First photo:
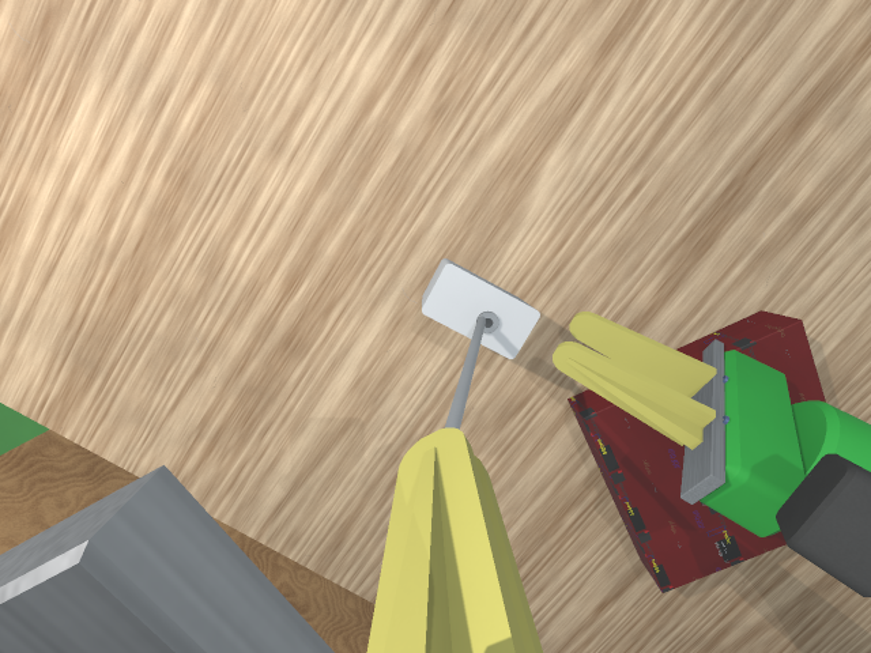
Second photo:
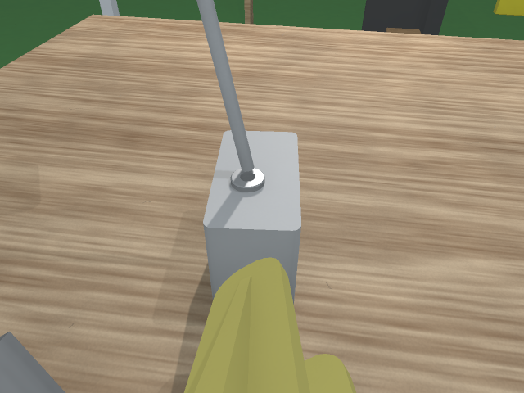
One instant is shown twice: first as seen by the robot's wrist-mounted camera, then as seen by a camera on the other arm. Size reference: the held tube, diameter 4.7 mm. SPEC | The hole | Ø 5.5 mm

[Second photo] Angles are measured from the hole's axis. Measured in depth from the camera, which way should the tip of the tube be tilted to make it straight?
Away from the camera
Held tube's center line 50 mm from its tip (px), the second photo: [210, 21]
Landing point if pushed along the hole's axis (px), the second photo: [248, 170]
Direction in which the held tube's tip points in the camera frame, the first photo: [0.21, -0.35, 0.91]
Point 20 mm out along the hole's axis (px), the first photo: [494, 331]
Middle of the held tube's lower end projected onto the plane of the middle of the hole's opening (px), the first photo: [481, 319]
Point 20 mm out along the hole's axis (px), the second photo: [246, 127]
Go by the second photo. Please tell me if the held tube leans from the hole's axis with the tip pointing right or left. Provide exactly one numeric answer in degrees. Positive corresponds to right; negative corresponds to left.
+12
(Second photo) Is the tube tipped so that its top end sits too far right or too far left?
left
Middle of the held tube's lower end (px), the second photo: [247, 168]
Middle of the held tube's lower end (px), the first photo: [481, 320]
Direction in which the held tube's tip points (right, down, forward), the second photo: [0.20, 0.83, 0.51]
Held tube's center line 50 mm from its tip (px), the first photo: [471, 358]
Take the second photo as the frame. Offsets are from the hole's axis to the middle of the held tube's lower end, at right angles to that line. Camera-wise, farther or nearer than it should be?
Farther
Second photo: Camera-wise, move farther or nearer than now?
Nearer
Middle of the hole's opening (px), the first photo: [488, 322]
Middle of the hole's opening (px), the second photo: [247, 176]
